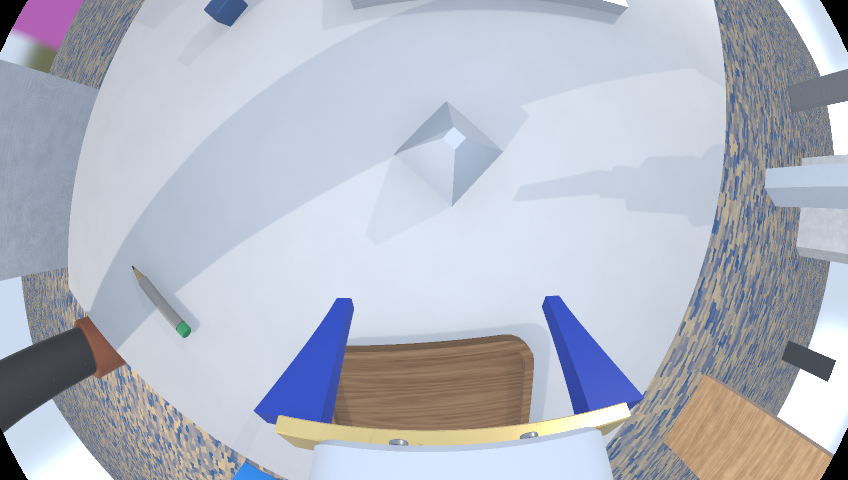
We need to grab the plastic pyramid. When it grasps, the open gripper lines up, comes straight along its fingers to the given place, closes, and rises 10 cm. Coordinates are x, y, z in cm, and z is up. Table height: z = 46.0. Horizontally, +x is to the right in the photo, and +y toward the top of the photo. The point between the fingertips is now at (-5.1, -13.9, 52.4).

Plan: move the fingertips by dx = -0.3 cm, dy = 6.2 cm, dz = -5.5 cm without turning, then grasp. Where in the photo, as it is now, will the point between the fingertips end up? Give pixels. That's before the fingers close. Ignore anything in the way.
(438, 172)

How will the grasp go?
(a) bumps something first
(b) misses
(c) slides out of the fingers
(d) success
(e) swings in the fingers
c

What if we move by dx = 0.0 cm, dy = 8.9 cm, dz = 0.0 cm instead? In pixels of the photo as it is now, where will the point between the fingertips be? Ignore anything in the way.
(450, 90)

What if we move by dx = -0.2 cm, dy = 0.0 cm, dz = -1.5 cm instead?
(443, 294)
